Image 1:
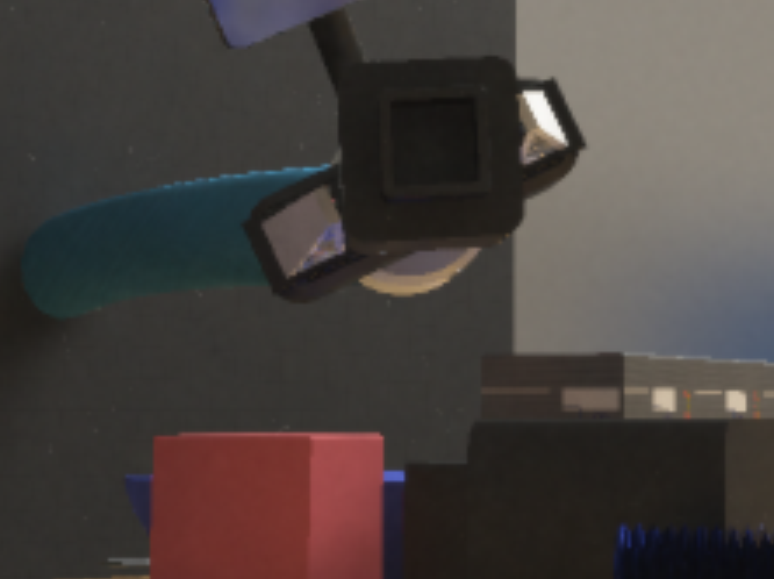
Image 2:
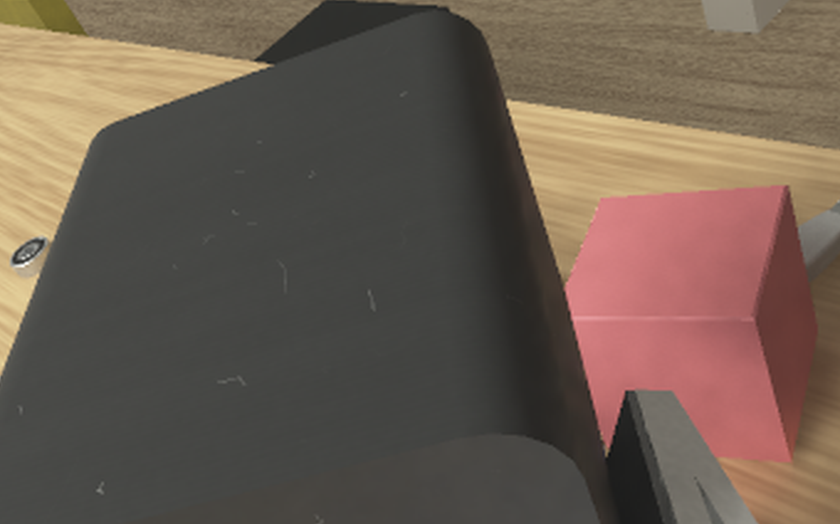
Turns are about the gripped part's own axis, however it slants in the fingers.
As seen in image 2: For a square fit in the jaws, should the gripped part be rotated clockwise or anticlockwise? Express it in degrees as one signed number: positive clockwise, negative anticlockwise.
22.3

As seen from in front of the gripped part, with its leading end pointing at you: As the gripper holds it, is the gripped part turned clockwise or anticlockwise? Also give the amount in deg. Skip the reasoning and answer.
22.3 degrees clockwise

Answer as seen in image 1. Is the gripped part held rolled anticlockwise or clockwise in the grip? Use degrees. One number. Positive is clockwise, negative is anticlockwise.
22.3

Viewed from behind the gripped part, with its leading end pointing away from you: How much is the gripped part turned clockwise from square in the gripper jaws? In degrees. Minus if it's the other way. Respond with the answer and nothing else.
-22.3
